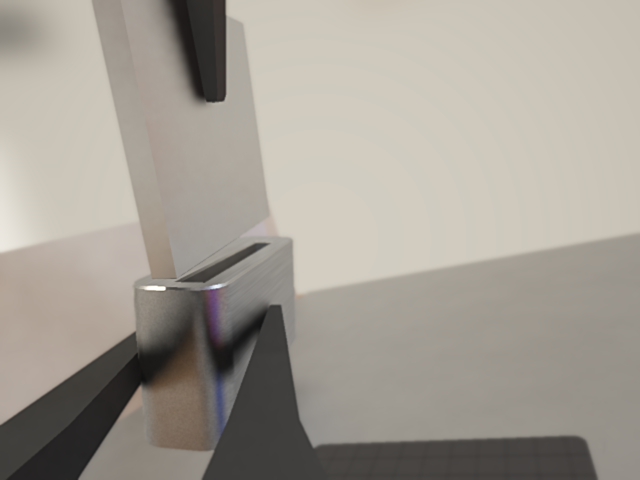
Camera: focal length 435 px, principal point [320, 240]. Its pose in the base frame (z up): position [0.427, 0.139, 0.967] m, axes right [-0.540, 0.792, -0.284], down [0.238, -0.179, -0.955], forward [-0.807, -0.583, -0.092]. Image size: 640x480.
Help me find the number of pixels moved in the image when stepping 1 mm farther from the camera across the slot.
0.7
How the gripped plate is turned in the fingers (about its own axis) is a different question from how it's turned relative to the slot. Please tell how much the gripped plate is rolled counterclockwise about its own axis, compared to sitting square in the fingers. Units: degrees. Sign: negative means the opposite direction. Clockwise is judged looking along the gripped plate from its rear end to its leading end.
0
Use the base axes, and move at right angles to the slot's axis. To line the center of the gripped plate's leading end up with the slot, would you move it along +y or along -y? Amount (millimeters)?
2.7 mm -y
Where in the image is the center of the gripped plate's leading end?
[224, 240]
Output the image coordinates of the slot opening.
[235, 256]
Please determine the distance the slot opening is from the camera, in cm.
11.6 cm
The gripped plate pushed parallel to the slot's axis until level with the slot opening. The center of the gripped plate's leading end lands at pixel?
[225, 262]
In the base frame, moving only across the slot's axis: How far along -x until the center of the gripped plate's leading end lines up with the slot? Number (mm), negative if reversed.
6.2
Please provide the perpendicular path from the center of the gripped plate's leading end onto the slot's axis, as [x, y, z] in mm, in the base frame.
[-6.2, -2.7, 0.0]
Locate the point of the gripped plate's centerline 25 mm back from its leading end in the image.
[206, 136]
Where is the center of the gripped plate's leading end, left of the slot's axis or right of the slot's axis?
left
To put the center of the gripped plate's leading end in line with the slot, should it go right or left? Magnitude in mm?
2.6 mm right
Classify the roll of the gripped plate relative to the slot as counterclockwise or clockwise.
clockwise
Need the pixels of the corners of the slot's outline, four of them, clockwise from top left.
[177, 281], [255, 241], [273, 241], [203, 282]
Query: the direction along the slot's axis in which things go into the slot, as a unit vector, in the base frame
[0.10, -0.25, -0.96]
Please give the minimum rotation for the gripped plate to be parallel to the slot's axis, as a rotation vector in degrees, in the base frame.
[-1, -8, 2]
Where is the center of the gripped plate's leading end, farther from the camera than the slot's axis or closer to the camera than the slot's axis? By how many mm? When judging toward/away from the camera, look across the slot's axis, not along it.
6.3 mm closer
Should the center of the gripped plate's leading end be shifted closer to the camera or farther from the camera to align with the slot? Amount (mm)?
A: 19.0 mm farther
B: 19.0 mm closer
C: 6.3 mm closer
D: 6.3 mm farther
D
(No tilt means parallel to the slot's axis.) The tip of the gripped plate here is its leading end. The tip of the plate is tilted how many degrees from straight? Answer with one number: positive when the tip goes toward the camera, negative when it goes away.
-5°
